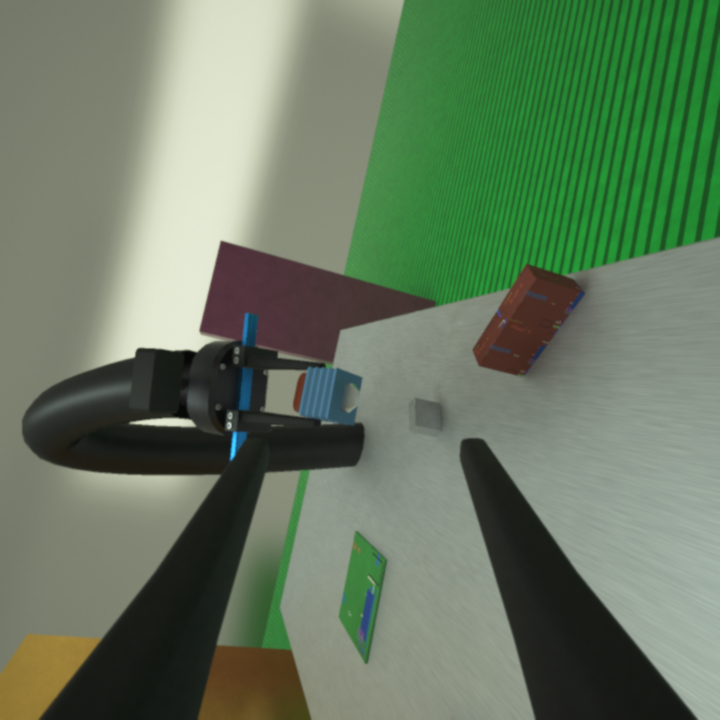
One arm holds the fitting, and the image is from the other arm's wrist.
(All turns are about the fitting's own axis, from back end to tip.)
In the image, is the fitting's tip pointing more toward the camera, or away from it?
Toward
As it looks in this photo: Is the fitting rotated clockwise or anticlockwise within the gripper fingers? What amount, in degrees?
Clockwise, 8°
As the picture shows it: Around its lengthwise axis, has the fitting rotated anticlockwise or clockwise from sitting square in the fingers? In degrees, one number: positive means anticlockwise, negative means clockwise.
-8
